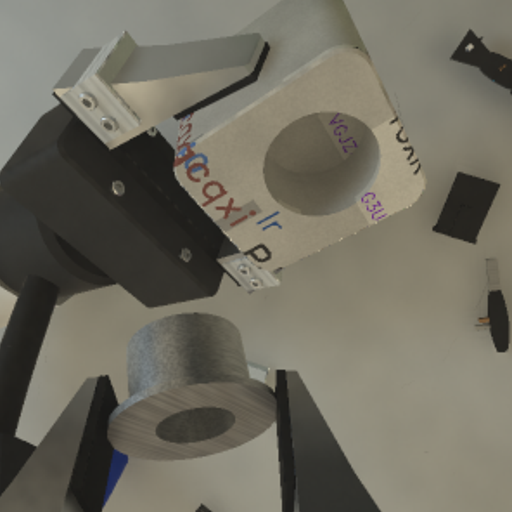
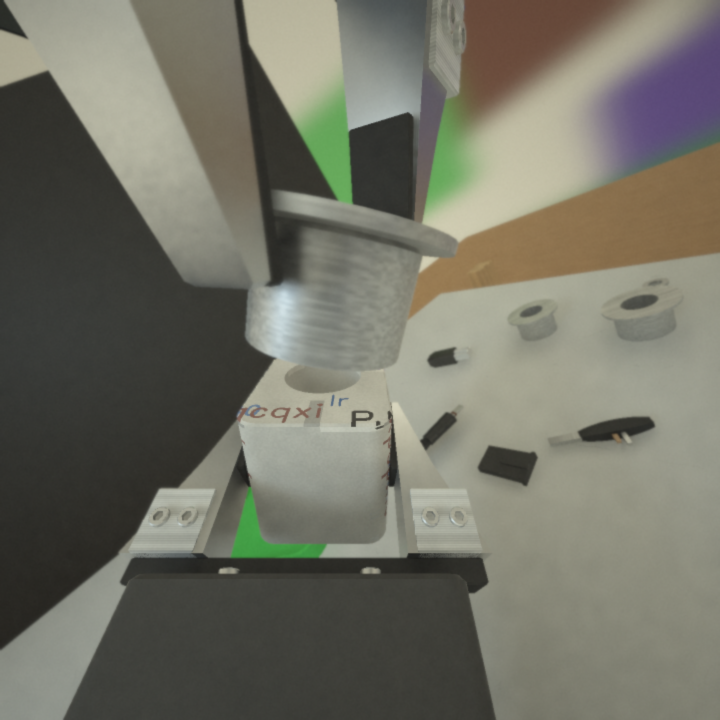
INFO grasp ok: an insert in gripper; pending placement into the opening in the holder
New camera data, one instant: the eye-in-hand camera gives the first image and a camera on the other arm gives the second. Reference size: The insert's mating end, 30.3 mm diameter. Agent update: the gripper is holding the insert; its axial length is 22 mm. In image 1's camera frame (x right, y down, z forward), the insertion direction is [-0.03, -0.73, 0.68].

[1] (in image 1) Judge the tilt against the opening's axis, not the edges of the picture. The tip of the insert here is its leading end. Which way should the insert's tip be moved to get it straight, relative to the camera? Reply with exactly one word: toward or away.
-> away
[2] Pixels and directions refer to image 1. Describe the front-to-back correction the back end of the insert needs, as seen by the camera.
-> Leaning toward the camera
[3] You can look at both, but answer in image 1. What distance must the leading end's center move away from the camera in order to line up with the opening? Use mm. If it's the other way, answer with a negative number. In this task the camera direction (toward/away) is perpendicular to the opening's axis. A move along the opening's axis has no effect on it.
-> -32.5
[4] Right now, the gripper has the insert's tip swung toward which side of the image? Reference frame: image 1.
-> Left
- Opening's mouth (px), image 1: (321, 168)
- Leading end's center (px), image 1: (184, 347)
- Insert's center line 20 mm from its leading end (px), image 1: (194, 416)
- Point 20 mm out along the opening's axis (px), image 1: (332, 215)
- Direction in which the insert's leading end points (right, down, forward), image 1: [-0.20, -0.78, 0.59]
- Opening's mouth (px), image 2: (323, 374)
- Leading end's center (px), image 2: (325, 342)
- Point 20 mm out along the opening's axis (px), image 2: (320, 326)
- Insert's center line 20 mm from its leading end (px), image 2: (341, 238)
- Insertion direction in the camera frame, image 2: [0.00, 0.92, 0.40]
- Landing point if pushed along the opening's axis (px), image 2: (331, 462)
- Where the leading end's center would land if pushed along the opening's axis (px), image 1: (191, 266)
